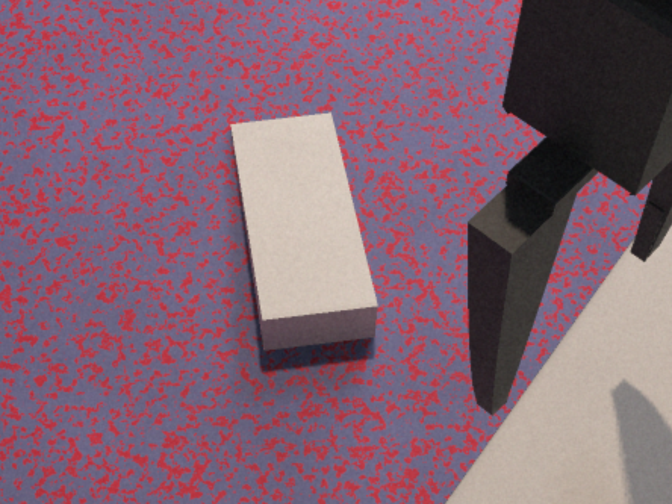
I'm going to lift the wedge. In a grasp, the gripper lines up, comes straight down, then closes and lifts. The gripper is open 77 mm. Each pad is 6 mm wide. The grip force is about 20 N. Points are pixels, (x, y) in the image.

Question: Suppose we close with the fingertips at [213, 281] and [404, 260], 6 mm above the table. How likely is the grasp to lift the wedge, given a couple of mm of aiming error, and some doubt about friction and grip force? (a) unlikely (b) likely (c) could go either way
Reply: b
